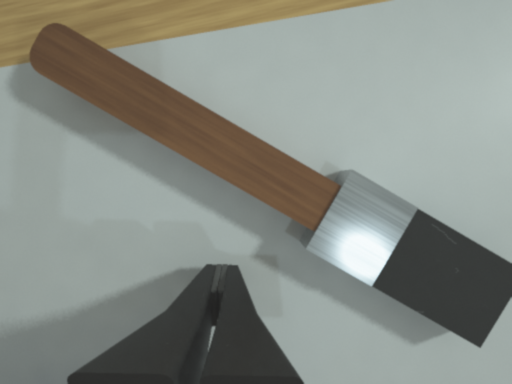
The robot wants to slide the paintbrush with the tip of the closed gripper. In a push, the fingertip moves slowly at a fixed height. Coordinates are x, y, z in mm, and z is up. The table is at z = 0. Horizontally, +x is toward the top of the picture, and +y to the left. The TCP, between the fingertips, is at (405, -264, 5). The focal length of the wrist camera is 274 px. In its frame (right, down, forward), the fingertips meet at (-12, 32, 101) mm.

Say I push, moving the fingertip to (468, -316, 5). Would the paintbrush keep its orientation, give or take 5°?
No

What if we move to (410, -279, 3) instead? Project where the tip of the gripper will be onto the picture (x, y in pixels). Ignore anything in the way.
(265, 265)
